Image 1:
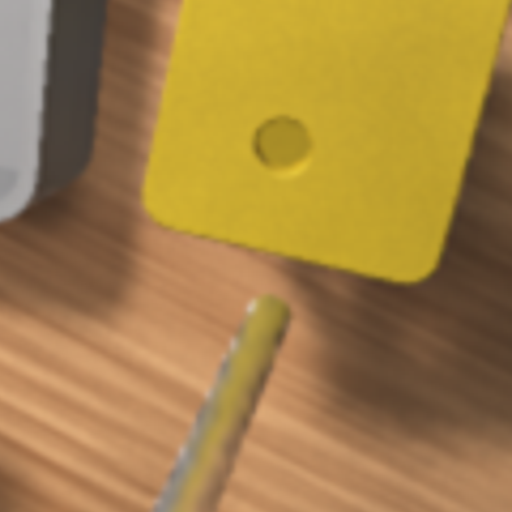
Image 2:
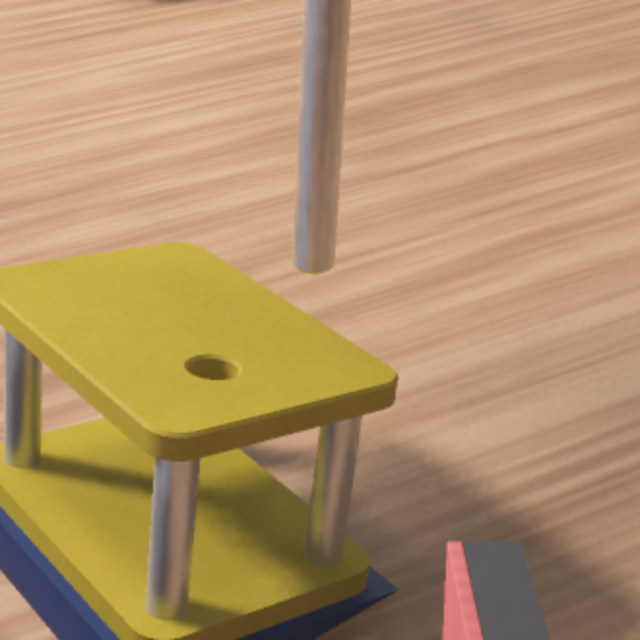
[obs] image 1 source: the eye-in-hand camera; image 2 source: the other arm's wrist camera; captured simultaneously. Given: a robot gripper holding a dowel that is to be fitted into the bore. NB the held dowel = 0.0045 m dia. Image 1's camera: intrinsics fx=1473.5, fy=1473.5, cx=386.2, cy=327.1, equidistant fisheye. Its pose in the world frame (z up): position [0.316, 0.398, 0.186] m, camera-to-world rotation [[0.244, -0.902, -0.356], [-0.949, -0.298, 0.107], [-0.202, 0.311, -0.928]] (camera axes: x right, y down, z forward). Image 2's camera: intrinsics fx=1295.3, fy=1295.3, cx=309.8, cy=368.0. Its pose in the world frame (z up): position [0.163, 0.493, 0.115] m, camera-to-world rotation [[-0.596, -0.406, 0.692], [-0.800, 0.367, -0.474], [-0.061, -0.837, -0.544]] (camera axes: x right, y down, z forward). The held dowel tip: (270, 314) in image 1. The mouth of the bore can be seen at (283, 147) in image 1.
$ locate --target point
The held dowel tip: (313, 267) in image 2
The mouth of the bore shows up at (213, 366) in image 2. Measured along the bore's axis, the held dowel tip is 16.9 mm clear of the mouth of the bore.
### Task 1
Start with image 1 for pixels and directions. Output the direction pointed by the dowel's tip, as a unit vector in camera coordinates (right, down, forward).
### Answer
[0.08, -0.36, 0.93]
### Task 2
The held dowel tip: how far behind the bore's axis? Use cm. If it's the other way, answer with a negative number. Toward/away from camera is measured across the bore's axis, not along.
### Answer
1.27
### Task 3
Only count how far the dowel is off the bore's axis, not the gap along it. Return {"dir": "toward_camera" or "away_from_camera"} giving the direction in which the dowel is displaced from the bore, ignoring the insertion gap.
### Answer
{"dir": "away_from_camera"}
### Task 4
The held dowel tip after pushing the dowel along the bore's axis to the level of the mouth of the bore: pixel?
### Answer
(281, 260)
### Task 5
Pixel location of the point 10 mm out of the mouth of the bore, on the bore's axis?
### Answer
(276, 171)
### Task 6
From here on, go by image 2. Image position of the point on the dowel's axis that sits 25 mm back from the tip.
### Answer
(326, 28)
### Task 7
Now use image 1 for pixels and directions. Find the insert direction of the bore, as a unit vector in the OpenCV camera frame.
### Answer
[0.00, -0.37, 0.93]
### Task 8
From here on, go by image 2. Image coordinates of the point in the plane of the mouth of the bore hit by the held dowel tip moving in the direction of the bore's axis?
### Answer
(296, 409)
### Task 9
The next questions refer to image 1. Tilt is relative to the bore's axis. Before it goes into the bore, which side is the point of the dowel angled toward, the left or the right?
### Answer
It's angled toward the right.
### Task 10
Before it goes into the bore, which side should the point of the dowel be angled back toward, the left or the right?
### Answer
It should be angled back toward the left.
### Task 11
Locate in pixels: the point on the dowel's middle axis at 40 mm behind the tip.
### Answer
(191, 495)
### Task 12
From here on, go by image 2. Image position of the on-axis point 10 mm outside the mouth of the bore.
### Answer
(219, 287)
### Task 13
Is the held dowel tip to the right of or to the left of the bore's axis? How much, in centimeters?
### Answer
right, 0.99 cm
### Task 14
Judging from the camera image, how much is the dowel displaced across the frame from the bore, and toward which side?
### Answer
9.9 mm toward the right
